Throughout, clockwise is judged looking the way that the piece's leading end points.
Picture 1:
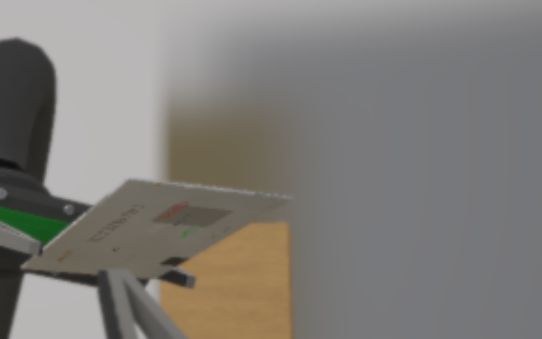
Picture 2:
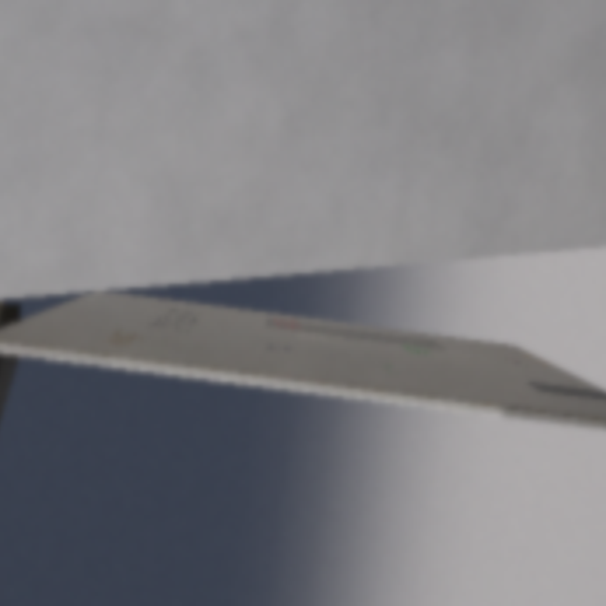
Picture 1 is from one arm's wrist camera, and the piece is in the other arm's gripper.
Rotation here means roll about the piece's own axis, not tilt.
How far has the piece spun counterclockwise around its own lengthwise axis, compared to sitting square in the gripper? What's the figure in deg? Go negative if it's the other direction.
-7
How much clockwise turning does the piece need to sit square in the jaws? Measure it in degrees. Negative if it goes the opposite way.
-7
